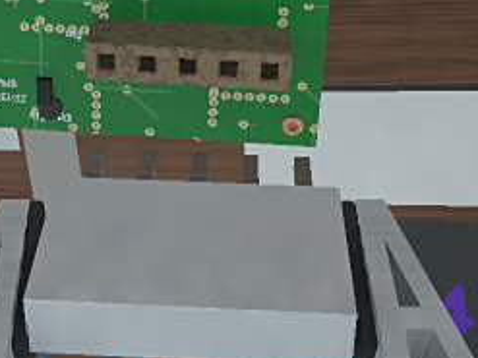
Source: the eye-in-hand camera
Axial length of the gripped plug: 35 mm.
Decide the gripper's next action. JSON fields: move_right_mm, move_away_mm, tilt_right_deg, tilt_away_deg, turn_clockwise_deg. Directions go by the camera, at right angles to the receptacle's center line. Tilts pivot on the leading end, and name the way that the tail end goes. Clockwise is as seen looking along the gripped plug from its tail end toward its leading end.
{"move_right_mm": -3.8, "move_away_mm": 3.3, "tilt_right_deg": -1, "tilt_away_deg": -5, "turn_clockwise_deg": 1}
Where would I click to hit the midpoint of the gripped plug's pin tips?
(199, 159)
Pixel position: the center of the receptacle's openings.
(187, 67)
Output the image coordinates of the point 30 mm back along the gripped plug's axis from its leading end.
(190, 306)
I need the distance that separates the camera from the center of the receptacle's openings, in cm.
18.7 cm
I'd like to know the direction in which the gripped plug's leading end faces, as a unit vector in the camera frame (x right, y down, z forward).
[0.06, -0.42, 0.90]
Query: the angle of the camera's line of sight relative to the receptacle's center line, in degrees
28°
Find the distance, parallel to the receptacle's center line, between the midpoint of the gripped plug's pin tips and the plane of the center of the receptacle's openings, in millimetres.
36 mm
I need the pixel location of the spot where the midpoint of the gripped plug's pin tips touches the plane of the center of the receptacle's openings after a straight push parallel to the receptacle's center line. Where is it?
(208, 54)
